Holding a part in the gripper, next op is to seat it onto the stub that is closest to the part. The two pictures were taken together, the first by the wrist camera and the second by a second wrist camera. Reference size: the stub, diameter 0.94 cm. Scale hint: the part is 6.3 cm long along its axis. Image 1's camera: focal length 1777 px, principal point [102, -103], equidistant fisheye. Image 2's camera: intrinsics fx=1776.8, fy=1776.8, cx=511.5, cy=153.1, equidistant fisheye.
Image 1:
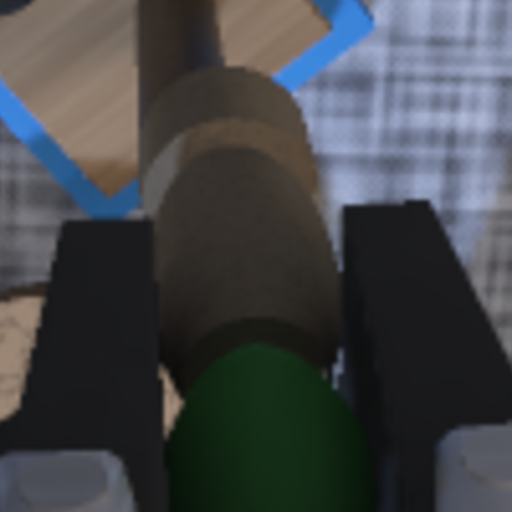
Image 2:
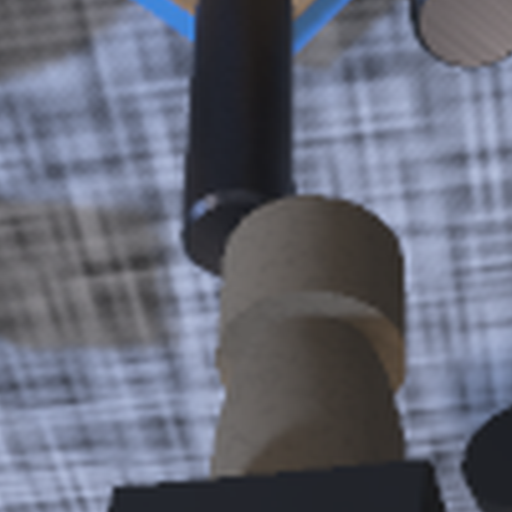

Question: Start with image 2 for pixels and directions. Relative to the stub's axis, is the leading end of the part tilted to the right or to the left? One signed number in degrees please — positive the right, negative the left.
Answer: 2

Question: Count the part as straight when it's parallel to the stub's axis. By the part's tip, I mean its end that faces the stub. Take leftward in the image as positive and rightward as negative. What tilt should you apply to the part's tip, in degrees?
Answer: 2°

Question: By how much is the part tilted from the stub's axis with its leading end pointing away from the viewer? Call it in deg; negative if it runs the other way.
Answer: -1

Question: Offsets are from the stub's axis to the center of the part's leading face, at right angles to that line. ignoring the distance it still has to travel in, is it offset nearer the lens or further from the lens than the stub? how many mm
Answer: further from the lens, 1.6 mm
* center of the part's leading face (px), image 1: [224, 142]
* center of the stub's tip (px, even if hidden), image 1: [192, 197]
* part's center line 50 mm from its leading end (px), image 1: [267, 476]
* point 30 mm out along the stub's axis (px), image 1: [206, 363]
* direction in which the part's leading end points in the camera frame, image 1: [0.01, -0.29, 0.96]
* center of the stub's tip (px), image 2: [238, 241]
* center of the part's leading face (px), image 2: [314, 263]
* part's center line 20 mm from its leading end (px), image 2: [309, 445]
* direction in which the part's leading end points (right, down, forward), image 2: [-0.07, -0.61, 0.79]
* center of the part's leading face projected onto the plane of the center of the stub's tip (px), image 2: [313, 255]
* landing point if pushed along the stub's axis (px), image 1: [223, 138]
